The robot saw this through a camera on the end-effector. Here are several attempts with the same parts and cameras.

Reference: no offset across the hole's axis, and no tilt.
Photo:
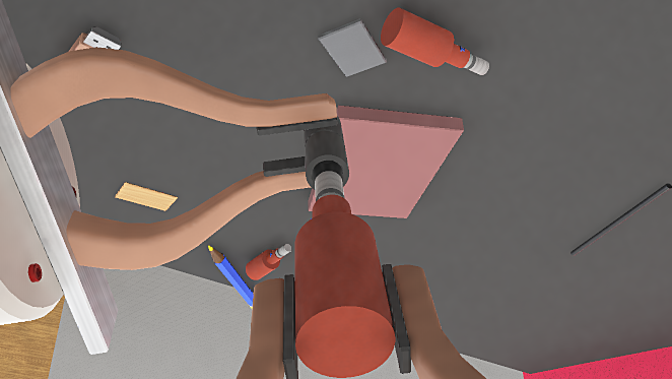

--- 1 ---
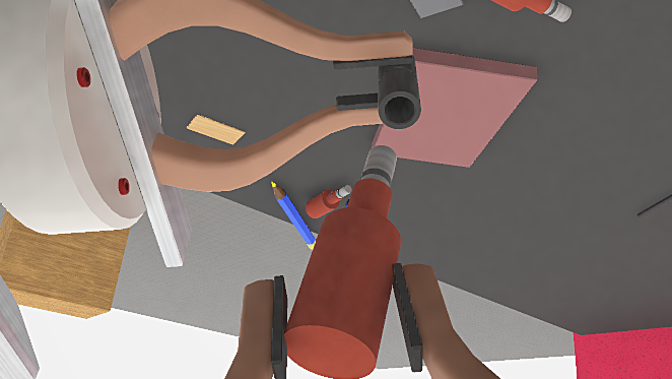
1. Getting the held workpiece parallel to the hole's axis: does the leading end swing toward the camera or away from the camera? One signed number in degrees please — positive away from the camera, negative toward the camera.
7

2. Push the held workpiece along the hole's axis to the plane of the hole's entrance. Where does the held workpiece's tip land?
(382, 115)

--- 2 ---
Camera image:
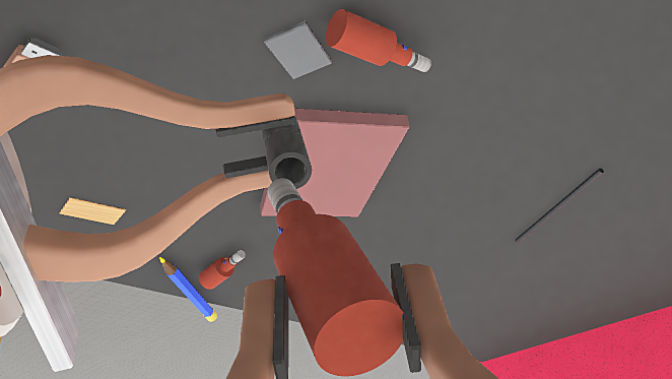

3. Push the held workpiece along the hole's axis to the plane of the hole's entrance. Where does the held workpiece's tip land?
(277, 174)

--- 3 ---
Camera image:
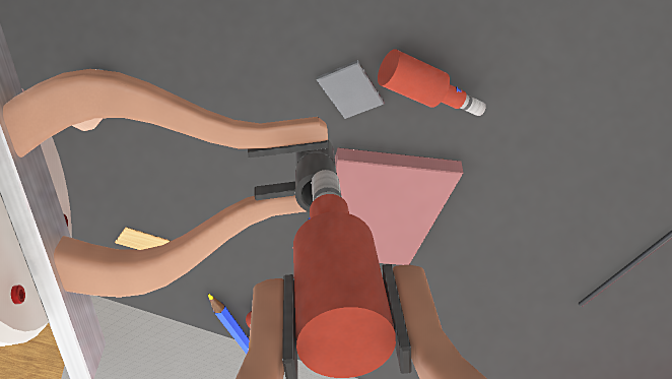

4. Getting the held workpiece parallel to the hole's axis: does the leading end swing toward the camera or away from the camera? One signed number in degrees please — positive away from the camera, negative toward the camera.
7

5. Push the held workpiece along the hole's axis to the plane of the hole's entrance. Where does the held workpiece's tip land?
(325, 180)

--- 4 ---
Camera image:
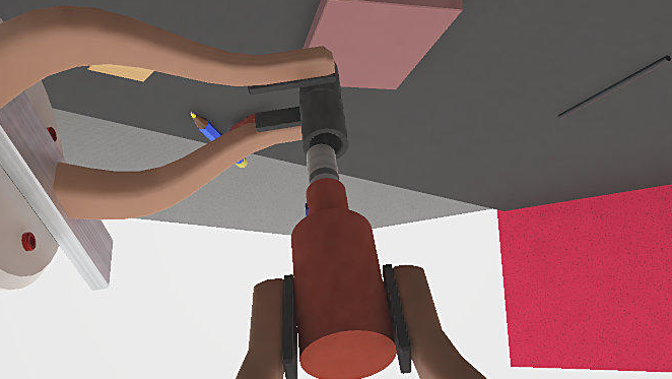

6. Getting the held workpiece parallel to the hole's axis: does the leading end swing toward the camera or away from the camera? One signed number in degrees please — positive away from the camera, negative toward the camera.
-5

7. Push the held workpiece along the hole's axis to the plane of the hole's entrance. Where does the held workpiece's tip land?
(319, 146)

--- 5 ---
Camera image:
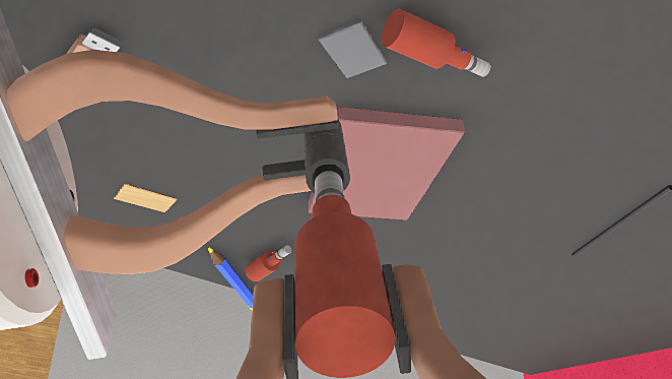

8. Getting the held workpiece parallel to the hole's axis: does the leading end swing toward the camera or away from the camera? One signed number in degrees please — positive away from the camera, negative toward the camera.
0

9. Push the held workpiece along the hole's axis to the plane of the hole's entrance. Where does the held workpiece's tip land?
(328, 178)

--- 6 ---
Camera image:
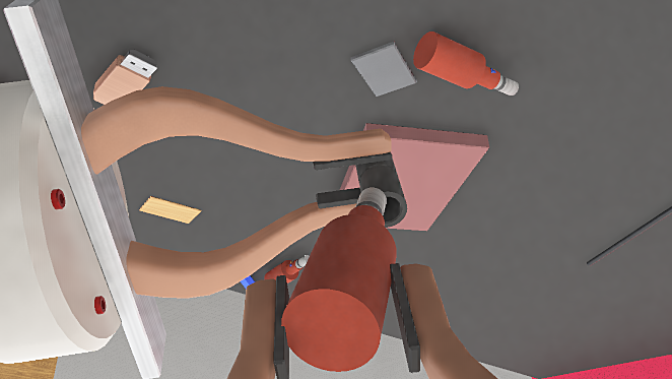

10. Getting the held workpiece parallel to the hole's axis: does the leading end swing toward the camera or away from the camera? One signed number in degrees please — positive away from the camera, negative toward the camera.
-11

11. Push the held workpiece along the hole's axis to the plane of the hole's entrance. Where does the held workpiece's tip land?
(371, 192)
